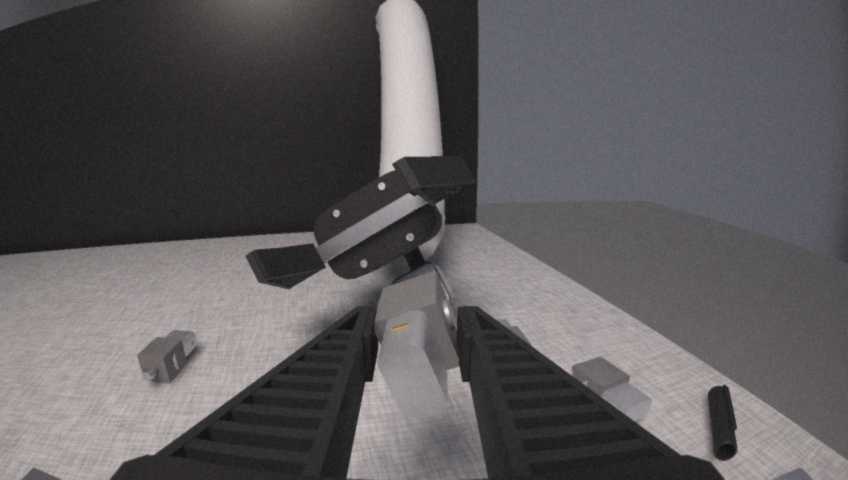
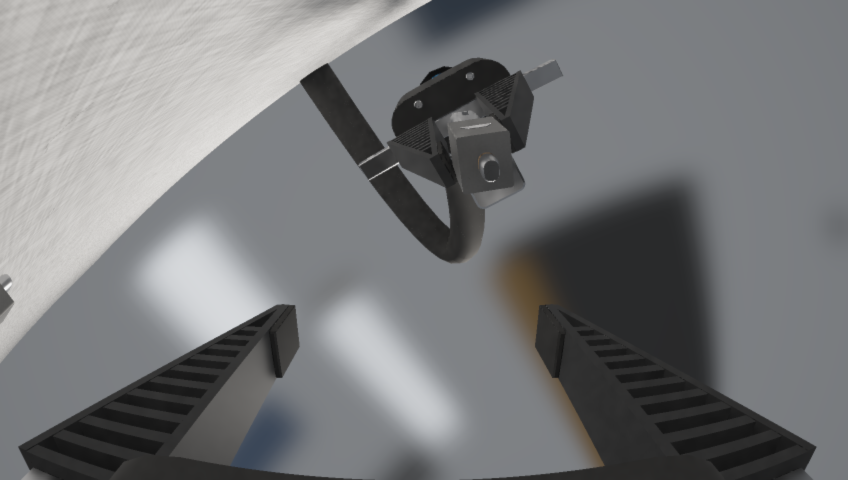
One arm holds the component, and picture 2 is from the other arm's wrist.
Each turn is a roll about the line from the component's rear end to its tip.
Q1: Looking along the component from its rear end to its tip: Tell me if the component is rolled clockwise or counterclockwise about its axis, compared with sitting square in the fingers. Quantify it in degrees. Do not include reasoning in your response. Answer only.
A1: counterclockwise, 21.0 deg
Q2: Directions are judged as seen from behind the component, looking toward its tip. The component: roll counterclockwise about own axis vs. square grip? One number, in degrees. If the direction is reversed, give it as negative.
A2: 21.0
